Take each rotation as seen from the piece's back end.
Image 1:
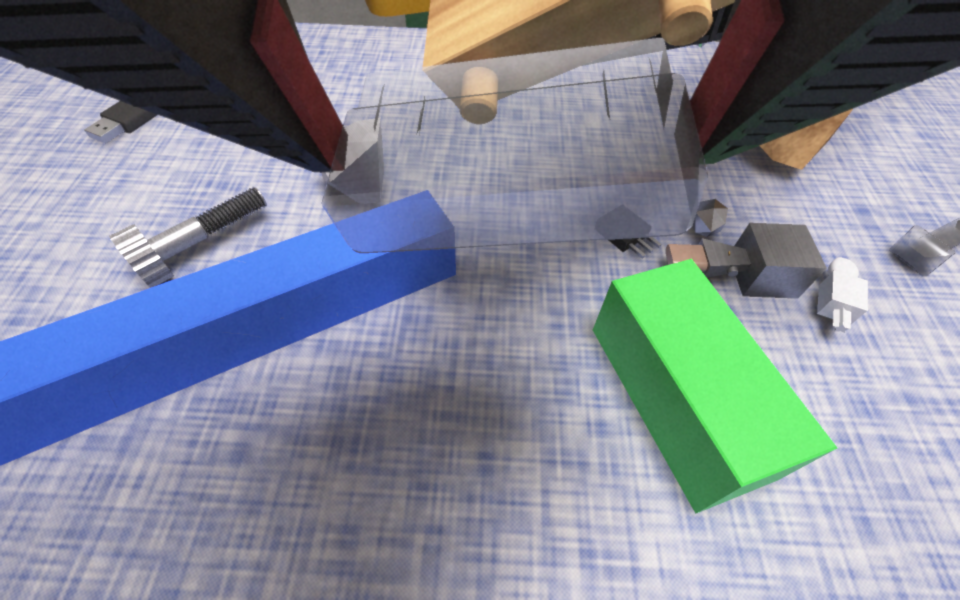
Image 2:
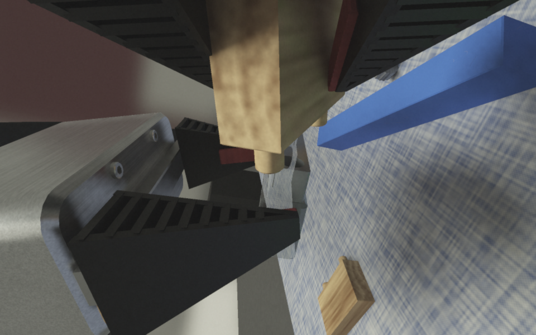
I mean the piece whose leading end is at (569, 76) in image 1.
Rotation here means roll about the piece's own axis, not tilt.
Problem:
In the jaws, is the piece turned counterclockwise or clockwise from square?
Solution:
Clockwise
